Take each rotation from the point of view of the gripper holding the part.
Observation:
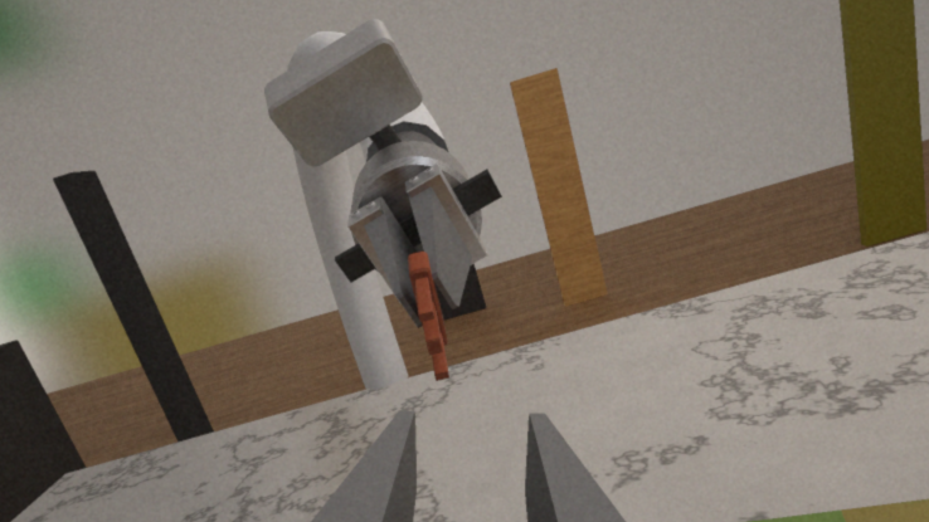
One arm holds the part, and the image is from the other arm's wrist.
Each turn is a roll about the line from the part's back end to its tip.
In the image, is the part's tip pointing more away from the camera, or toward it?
Toward

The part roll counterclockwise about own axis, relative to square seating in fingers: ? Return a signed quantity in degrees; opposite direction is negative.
+17
